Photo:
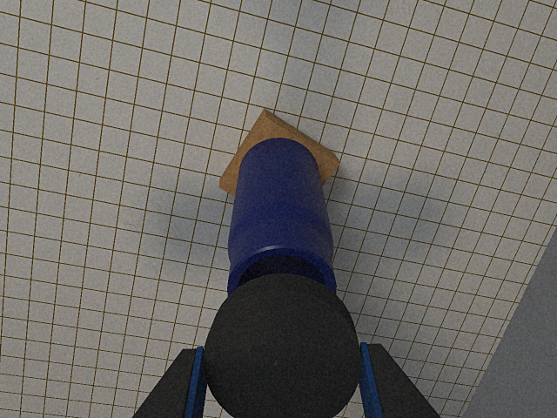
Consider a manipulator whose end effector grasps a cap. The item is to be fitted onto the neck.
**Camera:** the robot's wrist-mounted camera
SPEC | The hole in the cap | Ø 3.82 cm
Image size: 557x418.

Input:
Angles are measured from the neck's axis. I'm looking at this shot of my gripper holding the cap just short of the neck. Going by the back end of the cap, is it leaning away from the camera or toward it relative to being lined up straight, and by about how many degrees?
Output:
Toward the camera, 16°
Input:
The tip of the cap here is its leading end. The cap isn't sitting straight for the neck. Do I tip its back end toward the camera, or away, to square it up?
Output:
Away
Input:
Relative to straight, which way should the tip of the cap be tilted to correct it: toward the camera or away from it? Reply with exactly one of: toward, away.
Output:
toward
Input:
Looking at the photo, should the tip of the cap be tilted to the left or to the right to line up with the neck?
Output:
To the left.
